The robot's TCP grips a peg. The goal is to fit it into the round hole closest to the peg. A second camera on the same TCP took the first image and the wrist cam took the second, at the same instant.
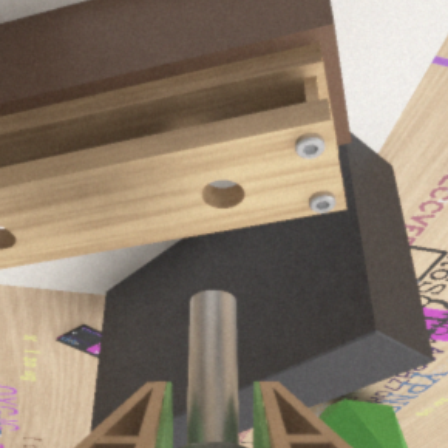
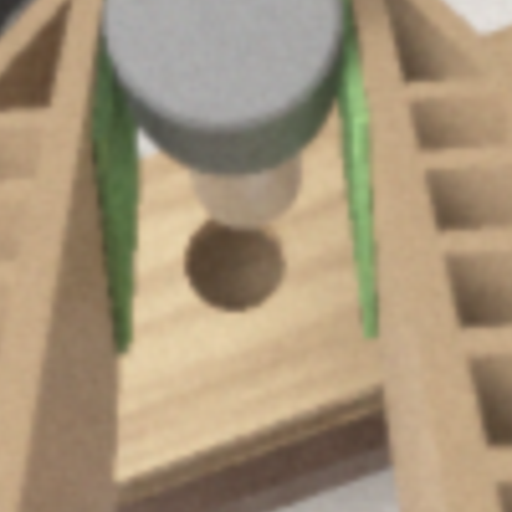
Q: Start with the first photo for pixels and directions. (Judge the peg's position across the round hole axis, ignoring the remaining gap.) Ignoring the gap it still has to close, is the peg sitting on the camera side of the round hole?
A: No
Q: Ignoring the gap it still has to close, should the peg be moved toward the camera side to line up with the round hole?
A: Yes
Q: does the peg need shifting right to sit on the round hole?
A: yes
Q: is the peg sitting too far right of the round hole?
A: no
